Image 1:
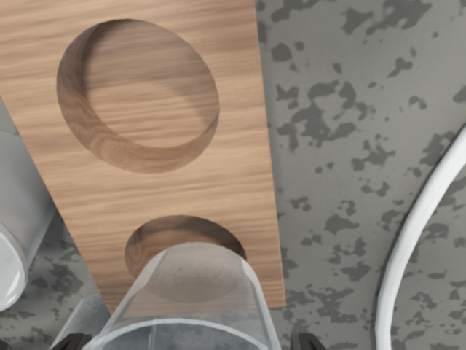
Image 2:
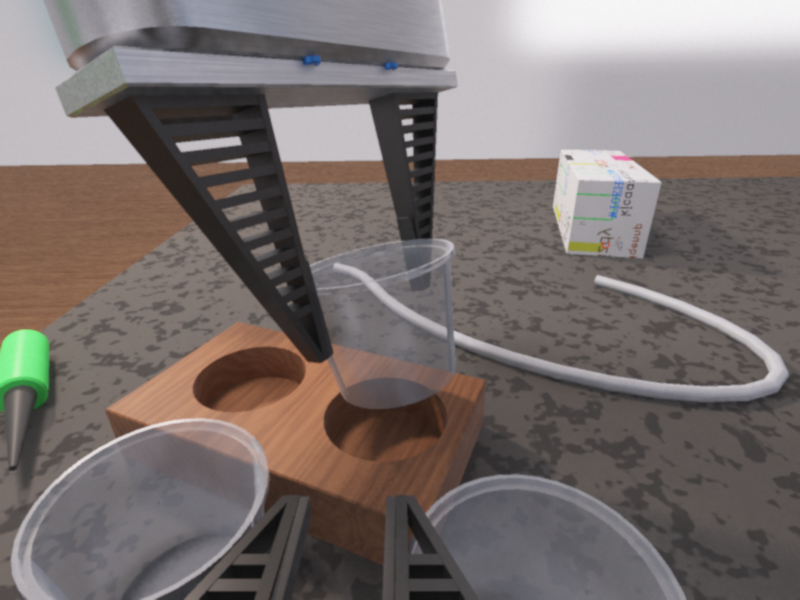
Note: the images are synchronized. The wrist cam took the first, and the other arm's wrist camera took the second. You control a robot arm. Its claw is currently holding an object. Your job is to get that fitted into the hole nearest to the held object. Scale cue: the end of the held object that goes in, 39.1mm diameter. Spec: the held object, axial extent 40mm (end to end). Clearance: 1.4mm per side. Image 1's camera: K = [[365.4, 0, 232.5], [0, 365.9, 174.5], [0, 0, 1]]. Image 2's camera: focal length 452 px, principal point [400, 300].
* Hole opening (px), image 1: [185, 262]
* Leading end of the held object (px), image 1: [199, 297]
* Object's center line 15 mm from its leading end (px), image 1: [194, 332]
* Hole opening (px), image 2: [385, 414]
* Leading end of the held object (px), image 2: [397, 376]
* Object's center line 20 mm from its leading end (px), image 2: [385, 321]
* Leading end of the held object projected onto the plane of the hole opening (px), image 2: [398, 406]
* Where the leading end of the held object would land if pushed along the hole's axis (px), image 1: [203, 266]
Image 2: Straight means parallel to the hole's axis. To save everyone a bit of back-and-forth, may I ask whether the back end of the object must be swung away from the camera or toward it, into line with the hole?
Toward
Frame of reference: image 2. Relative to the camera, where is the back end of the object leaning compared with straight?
Away from the camera
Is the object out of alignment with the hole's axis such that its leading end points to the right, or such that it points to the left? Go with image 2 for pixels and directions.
Right
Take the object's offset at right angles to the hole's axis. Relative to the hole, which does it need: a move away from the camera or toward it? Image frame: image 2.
toward
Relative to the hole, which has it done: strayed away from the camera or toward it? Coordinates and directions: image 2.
away
